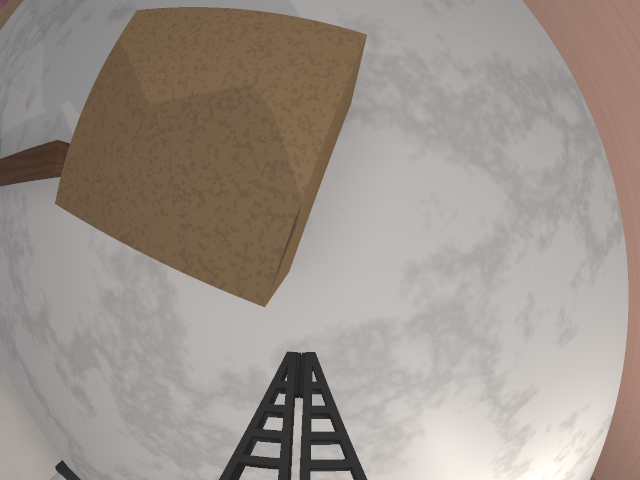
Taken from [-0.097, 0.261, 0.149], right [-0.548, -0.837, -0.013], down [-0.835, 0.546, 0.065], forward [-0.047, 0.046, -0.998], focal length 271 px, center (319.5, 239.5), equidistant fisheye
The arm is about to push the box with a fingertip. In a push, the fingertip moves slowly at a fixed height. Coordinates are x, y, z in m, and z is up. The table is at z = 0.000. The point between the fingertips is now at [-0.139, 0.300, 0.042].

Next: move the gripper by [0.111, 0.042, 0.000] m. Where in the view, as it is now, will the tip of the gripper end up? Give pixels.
[112, 199]

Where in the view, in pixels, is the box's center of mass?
[204, 137]

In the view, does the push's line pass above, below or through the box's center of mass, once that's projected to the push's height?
Below it

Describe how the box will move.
It slides, and turns clockwise by about 10° (seen from above).

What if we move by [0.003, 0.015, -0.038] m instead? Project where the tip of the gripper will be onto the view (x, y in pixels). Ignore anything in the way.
[282, 332]

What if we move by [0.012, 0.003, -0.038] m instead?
[290, 309]

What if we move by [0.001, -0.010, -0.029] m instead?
[320, 319]

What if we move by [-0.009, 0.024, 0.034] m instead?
[255, 439]
